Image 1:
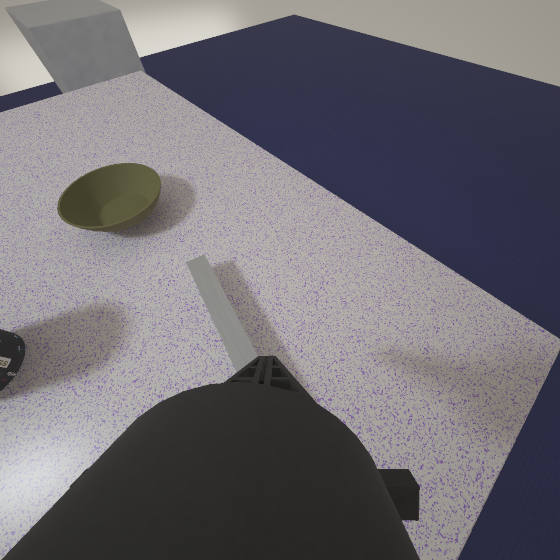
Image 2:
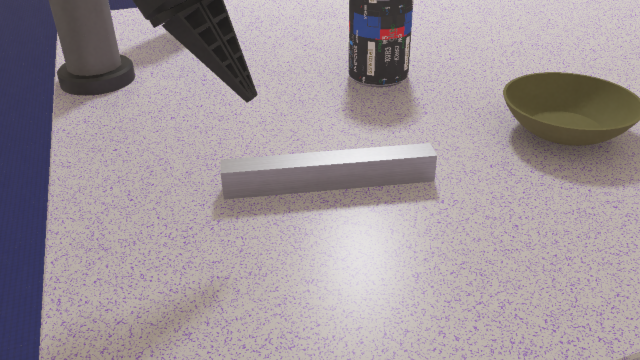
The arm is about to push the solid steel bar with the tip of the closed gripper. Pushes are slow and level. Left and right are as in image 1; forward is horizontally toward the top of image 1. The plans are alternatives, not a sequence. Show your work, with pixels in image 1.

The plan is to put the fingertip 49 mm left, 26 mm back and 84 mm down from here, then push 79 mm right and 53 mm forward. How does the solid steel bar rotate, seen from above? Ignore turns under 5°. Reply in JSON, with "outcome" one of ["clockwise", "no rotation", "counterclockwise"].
Center of mass: (231, 329)
Path: (216, 410) to (302, 349)
Looking along the push, its line passes 57 mm right of the center of mass.
Pushing on the right turns it counterclockwise.
Answer: {"outcome": "counterclockwise"}

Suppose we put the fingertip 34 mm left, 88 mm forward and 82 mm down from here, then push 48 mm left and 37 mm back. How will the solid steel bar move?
Center of mass: (231, 329)
Path: (243, 294) to (194, 326)
Looking along the push, its line passes 27 mm right of the center of mass.
Pushing on the right turns it counterclockwise.
Answer: It slides, and turns counterclockwise by about 35° (seen from above).

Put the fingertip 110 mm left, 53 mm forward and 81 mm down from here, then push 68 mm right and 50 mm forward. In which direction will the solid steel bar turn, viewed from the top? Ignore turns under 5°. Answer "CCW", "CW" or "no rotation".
Center of mass: (231, 329)
Path: (168, 324) to (237, 282)
Looking along the push, its line passes 44 mm left of the center of mass.
Pushing on the left turns it clockwise.
Answer: CW
